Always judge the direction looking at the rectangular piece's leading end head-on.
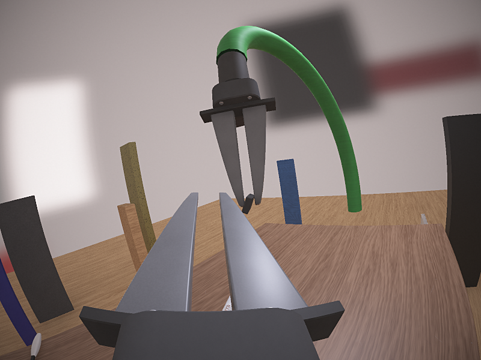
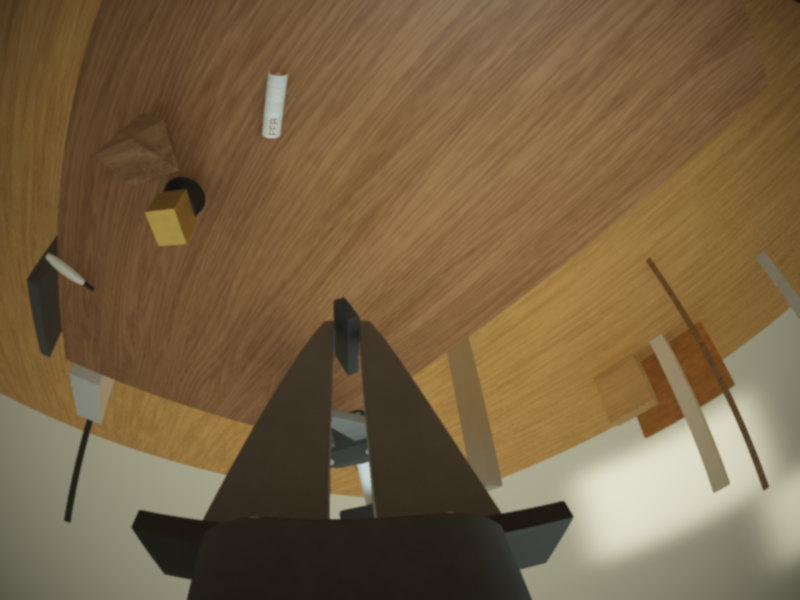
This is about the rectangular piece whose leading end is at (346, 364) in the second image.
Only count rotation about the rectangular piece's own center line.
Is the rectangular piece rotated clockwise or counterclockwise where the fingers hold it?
Clockwise
